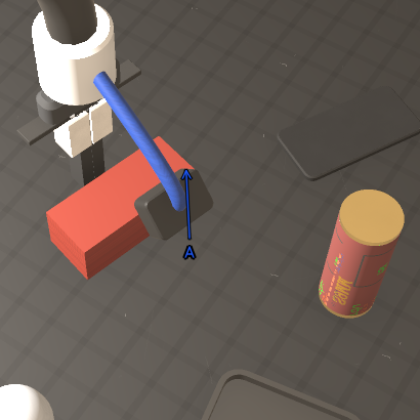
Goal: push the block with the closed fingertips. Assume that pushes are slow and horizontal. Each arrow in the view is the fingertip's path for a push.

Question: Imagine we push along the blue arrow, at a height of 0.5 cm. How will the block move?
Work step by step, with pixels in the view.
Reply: The push goes from (189, 238) to (186, 170).
In the view, it goes mostly up.
The center of mass is at (123, 206). Projected to the push's height, it's at (124, 218).
The push's line passes right of the center of mass.
Pushing up, right of the center of mass, turns it counterclockwise.
Answer: It slides, and turns counterclockwise by about 25° (seen from above).
